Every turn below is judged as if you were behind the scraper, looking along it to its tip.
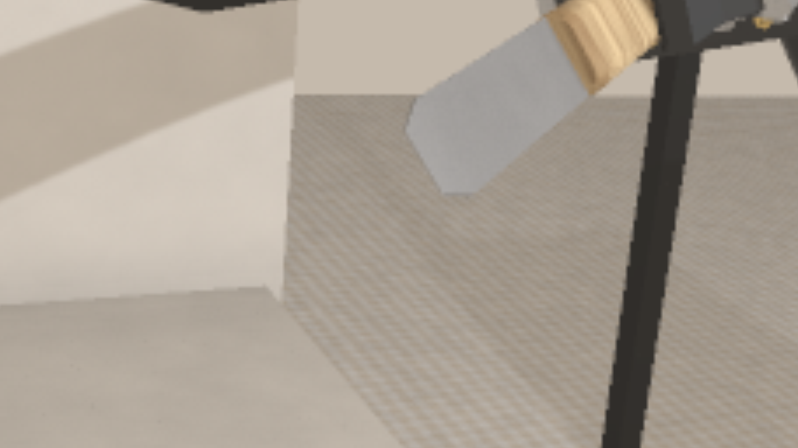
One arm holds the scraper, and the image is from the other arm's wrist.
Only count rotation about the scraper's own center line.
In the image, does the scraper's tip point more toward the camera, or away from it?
Toward

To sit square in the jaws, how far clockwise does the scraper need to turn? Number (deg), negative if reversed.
-18
